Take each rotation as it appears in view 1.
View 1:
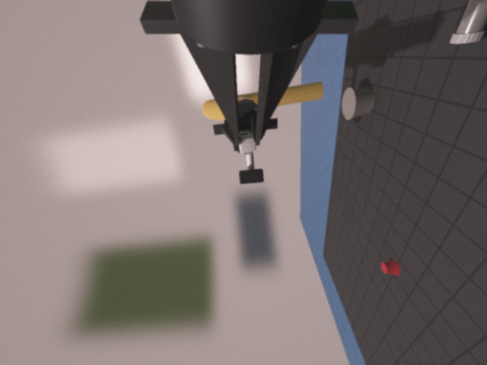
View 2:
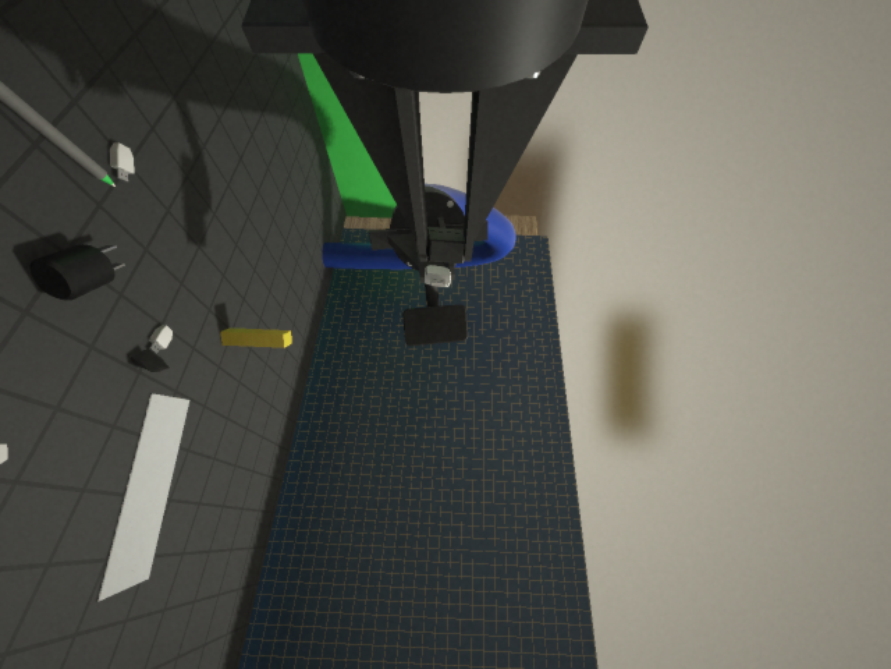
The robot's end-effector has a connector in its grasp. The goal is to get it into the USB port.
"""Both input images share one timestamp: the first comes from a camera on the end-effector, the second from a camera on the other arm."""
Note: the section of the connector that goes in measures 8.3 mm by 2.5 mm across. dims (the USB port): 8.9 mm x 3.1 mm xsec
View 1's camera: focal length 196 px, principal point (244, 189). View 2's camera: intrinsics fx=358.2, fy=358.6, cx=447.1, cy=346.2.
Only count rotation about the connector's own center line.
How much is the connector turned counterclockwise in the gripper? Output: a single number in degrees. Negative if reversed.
12
